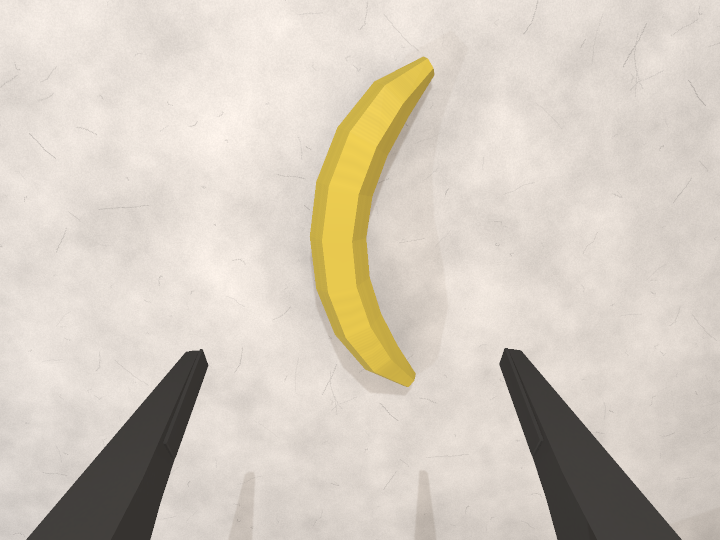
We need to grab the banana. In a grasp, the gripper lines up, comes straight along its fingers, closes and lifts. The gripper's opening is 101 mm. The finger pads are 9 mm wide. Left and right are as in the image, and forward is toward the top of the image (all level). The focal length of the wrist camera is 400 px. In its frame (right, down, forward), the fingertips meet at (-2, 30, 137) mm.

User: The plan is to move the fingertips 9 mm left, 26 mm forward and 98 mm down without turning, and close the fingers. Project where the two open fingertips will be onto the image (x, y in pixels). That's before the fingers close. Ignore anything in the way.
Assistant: (248, 238) and (427, 238)

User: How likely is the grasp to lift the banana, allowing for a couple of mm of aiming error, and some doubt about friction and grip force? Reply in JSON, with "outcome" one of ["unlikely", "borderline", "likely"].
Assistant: {"outcome": "likely"}
